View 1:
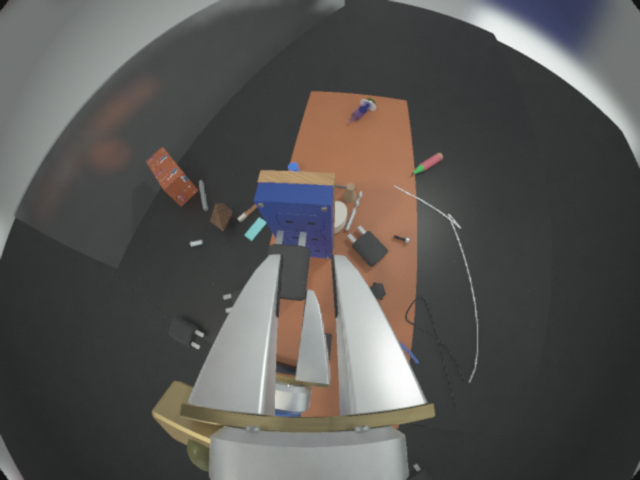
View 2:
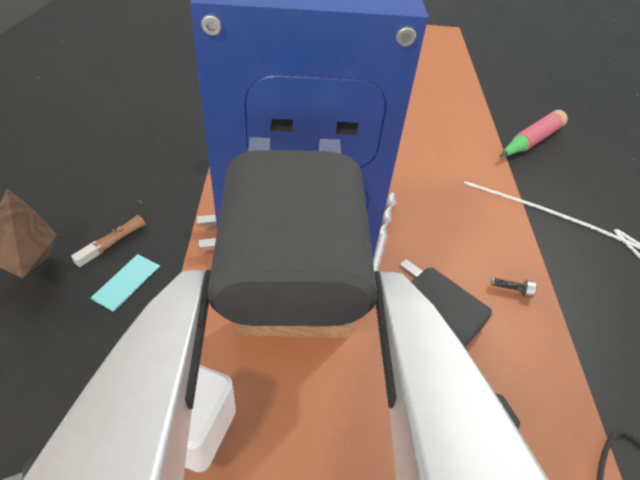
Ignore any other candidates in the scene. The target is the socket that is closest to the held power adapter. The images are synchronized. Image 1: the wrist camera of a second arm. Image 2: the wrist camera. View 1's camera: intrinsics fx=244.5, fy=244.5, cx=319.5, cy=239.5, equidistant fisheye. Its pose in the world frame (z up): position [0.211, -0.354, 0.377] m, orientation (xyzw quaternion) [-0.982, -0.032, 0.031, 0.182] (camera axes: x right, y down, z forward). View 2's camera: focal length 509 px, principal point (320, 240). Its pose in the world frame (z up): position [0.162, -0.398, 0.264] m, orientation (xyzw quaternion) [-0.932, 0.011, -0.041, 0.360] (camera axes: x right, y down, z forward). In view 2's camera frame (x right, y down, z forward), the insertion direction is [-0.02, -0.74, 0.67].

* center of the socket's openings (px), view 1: (300, 222)
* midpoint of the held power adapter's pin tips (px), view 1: (292, 231)
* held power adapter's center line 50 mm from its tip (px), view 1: (284, 283)
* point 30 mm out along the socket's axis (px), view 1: (296, 252)
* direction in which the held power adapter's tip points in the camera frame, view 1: [0.10, -0.92, 0.37]
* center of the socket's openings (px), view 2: (314, 126)
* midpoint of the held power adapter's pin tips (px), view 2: (294, 142)
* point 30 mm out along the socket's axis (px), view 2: (315, 186)
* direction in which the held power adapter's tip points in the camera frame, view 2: [-0.03, -0.73, 0.69]
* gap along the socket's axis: 11 mm
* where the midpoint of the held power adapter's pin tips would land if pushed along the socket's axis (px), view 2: (295, 123)
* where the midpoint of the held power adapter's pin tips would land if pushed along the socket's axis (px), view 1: (294, 221)
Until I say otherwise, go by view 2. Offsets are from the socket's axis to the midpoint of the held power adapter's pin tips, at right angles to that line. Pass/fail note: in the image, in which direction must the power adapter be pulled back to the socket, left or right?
Right
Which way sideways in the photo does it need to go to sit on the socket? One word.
right
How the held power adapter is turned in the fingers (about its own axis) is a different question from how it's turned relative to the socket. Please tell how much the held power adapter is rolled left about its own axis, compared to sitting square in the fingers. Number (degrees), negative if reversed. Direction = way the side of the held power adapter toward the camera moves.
0
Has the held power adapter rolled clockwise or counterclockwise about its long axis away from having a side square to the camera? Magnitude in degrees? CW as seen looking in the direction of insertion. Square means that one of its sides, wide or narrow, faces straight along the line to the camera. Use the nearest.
0°
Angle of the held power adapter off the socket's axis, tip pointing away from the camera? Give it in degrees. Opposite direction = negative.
+1
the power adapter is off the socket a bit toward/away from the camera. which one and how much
toward, 1 mm
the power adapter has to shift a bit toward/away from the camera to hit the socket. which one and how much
away, 1 mm
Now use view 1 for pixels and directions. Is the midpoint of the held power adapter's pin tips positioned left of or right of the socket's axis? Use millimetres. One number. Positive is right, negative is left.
-7
